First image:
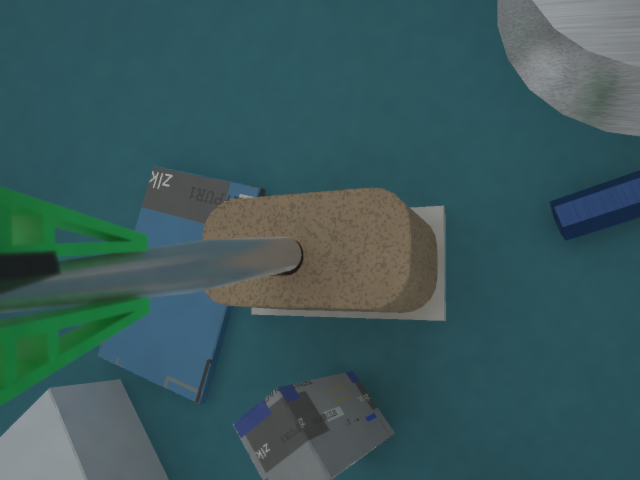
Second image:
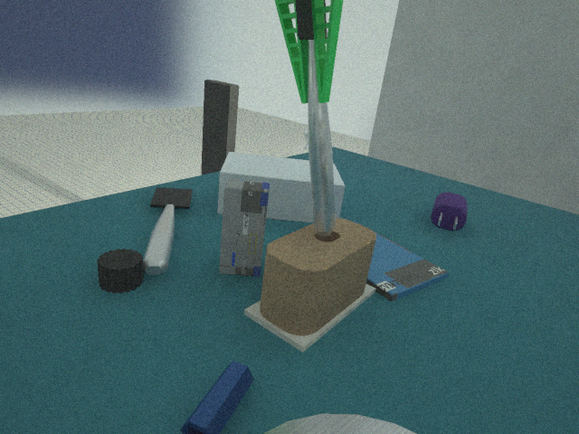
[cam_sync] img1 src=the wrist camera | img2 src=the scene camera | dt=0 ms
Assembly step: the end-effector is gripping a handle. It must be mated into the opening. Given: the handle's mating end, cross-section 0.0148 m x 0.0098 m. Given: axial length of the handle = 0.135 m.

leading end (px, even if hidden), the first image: [282, 255]
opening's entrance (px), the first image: [279, 256]
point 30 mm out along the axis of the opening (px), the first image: [221, 241]
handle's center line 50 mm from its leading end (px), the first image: [187, 267]
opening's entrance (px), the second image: [327, 235]
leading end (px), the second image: [325, 233]
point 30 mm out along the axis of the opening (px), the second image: [336, 183]
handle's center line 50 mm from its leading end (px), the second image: [319, 140]
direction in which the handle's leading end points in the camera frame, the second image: [0.09, 0.93, 0.36]
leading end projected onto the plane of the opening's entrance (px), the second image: [324, 237]
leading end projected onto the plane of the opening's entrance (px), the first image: [286, 256]

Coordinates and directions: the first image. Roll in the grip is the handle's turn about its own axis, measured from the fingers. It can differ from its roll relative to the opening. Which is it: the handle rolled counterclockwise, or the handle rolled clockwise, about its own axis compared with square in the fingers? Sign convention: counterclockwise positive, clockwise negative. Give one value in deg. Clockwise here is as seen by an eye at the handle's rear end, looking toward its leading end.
14

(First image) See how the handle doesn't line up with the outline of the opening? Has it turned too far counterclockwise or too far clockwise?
counterclockwise

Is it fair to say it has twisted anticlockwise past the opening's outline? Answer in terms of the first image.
Yes

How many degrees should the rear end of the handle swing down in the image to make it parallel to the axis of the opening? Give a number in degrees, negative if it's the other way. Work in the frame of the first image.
-9

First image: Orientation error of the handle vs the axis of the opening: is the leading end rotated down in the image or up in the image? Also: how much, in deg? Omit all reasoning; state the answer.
up, 9°

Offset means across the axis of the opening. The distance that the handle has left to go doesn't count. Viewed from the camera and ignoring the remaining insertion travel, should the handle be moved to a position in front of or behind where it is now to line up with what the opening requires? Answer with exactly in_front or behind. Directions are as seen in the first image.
behind

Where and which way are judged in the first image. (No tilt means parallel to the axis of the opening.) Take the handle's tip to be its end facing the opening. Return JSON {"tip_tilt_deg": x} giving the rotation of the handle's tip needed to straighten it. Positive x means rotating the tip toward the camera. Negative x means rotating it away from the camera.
{"tip_tilt_deg": 9}

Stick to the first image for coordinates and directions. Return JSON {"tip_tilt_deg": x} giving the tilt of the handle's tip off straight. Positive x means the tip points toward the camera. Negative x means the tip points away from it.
{"tip_tilt_deg": -9}

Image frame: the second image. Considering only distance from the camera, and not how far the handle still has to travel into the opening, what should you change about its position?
Move it farther from the camera

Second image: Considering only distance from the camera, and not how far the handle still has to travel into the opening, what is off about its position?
It is too close to the camera
